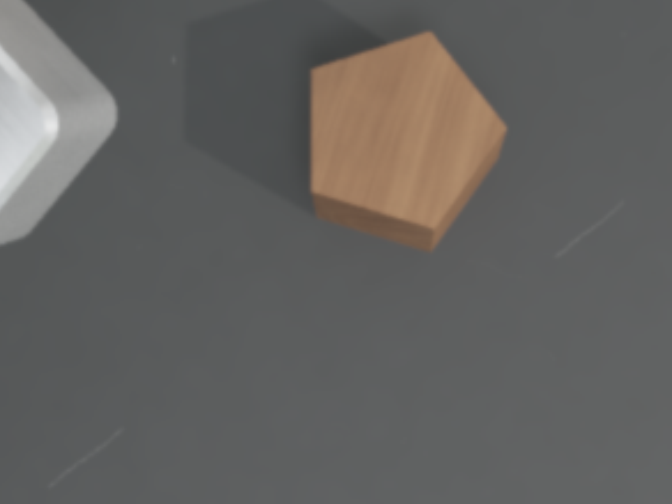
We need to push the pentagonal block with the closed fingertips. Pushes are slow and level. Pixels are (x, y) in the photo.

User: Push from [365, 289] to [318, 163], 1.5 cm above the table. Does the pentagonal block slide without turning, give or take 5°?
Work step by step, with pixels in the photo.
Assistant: In the photo, it goes mostly up.
The center of mass is at [398, 144].
The push's line passes left of the center of mass.
Pushing up, left of the center of mass, turns it clockwise.
Answer: No
